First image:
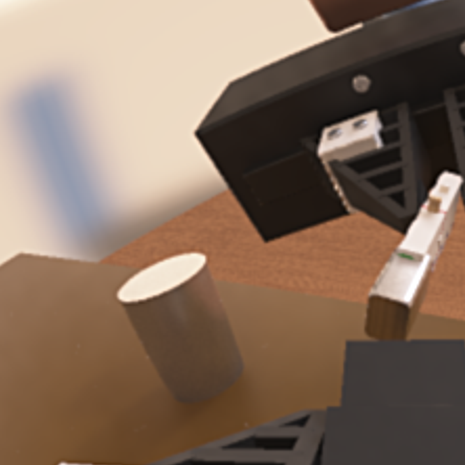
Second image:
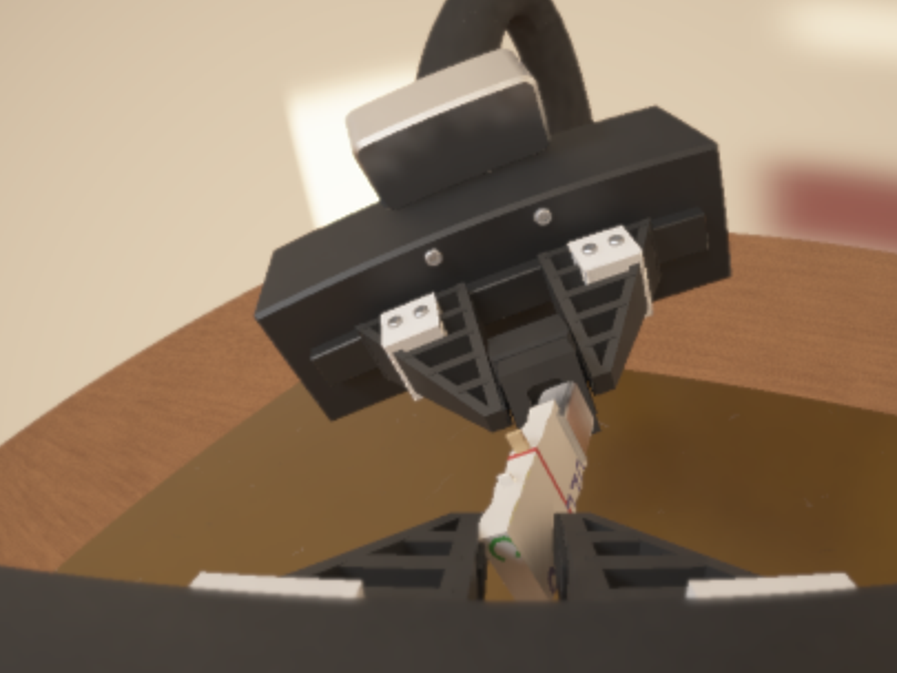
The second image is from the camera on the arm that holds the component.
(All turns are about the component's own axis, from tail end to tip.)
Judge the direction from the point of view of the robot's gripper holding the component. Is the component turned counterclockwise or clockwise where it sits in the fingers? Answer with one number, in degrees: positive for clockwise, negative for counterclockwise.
-28
